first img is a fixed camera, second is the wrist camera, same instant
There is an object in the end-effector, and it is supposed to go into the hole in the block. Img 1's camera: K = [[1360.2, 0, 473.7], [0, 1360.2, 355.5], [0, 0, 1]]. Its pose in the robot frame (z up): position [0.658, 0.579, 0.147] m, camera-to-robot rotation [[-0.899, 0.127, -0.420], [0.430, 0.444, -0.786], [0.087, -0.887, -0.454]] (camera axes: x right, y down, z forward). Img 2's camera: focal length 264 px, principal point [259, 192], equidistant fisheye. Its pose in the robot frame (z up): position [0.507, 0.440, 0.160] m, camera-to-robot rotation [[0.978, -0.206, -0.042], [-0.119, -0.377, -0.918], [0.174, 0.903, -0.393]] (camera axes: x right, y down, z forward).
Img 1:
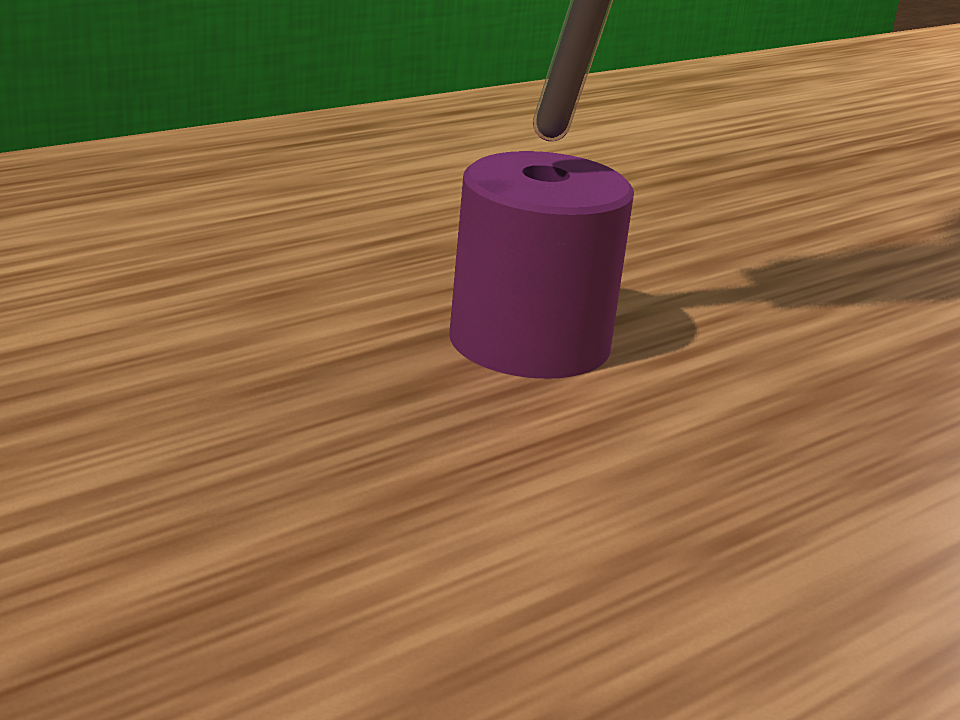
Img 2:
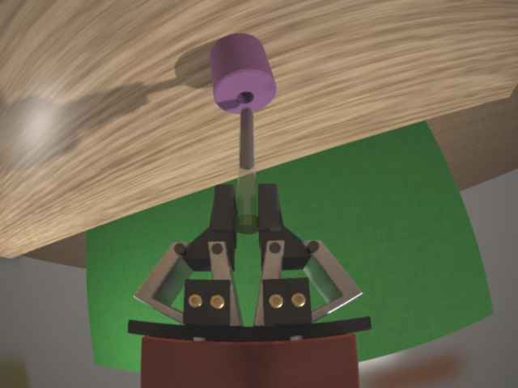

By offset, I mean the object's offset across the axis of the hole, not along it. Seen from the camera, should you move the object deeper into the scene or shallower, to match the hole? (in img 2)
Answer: Shallower
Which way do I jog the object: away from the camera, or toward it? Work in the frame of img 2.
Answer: toward
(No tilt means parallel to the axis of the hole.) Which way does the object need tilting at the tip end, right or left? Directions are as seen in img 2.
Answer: Left
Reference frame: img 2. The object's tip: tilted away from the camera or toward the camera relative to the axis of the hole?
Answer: away
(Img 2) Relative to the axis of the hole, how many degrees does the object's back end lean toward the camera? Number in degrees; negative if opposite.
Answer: +9.0
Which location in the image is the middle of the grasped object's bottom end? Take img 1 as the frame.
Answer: [546, 139]
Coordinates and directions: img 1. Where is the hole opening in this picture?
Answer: [546, 173]
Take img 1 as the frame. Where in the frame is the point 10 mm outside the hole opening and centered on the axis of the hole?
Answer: [550, 132]
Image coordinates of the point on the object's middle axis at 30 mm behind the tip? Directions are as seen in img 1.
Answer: [586, 17]
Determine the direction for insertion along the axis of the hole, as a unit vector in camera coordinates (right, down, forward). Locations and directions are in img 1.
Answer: [-0.09, 0.89, 0.45]
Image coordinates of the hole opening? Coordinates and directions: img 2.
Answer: [245, 97]
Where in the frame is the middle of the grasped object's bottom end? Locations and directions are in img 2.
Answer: [246, 109]
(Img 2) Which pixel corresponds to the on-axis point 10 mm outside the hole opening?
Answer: [247, 109]
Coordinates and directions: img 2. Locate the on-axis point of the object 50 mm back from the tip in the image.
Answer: [246, 174]
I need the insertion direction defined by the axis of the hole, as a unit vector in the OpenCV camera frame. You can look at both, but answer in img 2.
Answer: [-0.17, -0.90, 0.39]
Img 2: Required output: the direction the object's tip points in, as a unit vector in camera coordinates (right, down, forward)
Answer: [-0.03, -0.85, 0.52]
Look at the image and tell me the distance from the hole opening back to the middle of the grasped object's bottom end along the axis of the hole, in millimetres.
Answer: 7 mm
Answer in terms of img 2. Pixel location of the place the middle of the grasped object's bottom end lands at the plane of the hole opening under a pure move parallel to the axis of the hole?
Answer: [245, 100]
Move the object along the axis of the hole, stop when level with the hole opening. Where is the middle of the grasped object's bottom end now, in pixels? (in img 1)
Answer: [542, 169]
